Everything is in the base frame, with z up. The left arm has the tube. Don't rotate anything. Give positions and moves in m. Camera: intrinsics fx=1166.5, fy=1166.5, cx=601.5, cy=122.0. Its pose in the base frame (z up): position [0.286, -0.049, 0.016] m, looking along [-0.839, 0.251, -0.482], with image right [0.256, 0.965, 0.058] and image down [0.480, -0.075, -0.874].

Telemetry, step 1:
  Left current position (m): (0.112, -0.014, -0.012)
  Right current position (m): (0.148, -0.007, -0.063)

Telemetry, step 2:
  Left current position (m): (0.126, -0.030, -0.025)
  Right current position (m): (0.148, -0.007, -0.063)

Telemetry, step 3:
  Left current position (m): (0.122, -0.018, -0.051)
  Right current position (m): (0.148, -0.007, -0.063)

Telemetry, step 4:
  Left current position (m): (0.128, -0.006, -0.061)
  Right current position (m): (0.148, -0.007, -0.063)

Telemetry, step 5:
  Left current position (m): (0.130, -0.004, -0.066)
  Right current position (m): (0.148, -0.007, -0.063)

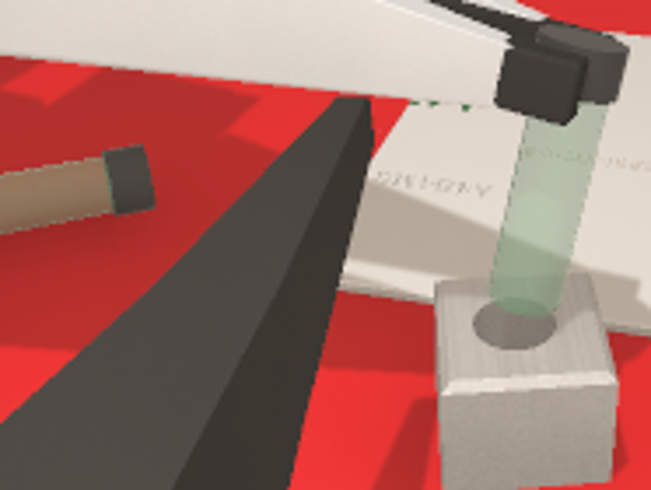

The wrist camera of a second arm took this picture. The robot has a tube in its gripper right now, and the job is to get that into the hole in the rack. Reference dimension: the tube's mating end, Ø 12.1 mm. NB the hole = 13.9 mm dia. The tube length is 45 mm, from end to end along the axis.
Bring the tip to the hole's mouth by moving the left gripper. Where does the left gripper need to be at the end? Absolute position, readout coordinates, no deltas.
(0.129, -0.005, -0.071)
